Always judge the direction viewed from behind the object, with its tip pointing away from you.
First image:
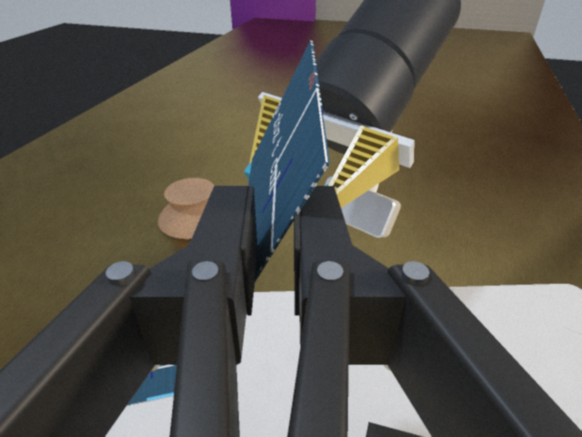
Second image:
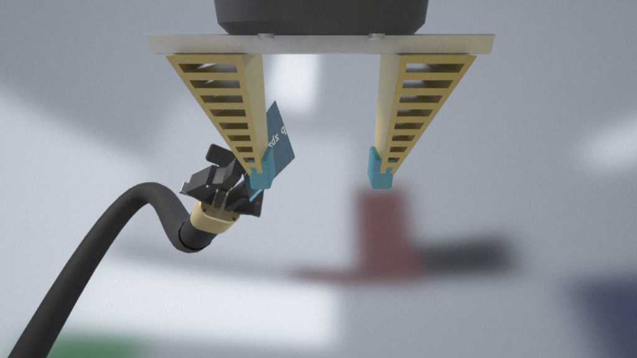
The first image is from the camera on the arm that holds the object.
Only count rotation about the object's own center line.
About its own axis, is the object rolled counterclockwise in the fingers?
No
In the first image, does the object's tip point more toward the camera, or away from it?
Away
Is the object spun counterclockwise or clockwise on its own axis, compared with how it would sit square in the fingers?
Clockwise
